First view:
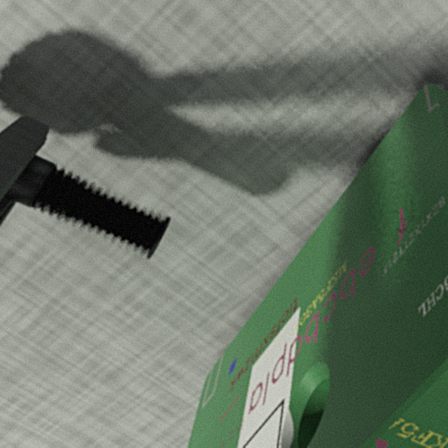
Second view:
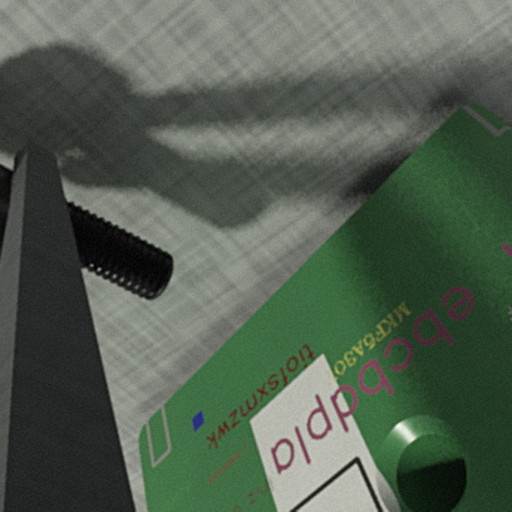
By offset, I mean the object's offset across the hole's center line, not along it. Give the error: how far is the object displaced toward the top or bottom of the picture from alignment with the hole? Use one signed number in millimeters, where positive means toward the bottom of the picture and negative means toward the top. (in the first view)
-17.0 mm

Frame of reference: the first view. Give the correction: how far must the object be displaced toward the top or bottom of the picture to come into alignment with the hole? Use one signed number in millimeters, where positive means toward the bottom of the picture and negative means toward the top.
+17.0 mm

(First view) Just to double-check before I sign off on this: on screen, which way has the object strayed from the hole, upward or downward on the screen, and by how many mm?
Upward, 17.0 mm

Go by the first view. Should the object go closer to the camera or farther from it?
Closer
